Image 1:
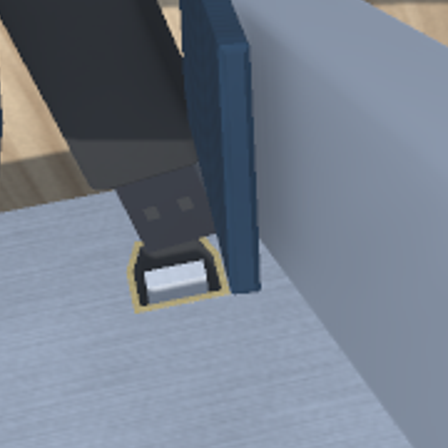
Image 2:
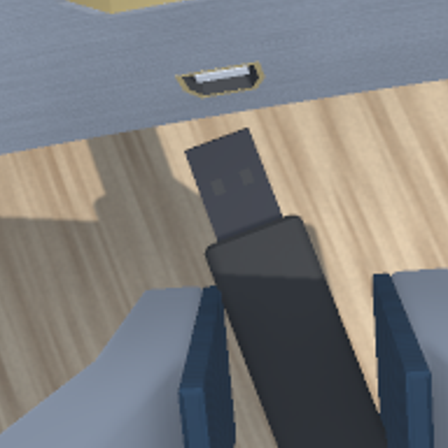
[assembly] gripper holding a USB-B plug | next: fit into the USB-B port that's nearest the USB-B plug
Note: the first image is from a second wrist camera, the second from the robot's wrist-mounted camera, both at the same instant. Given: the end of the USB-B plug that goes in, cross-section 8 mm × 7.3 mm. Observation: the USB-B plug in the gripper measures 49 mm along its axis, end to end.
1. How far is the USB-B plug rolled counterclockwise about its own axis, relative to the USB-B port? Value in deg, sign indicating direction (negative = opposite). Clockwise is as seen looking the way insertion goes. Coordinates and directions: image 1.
-5
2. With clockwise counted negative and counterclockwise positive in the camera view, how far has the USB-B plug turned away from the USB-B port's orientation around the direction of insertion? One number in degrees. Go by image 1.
-5°
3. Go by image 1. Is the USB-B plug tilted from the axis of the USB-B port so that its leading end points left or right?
Right
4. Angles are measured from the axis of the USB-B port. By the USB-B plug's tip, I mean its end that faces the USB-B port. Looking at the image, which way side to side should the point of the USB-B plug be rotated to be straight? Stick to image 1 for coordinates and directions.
Left
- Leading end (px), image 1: [182, 216]
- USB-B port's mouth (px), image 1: [174, 269]
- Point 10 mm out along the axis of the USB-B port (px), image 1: [165, 205]
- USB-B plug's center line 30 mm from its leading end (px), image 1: [82, 8]
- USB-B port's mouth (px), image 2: [223, 81]
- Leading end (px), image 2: [218, 146]
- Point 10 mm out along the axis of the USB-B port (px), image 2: [232, 159]
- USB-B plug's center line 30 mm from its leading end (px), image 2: [308, 381]
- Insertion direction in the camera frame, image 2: [-0.15, -0.98, 0.14]
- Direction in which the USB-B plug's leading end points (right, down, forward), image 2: [-0.37, -0.92, 0.12]
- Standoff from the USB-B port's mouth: 8.3 mm
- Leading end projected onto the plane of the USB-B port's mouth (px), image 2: [210, 82]
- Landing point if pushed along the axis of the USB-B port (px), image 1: [189, 269]
